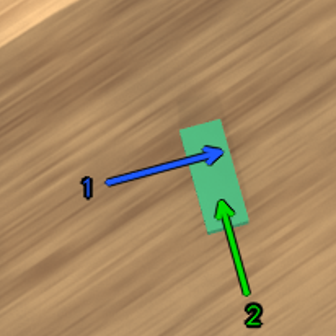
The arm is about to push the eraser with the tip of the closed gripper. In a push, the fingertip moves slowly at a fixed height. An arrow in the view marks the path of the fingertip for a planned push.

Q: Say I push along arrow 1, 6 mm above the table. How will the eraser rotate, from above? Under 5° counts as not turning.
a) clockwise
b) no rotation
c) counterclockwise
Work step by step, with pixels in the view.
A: The push goes from (108, 182) to (219, 152).
In the view, it goes mostly right.
The center of mass is at (214, 177).
The push's line passes above the center of mass.
Pushing right, above the center of mass, turns it clockwise.
Answer: a
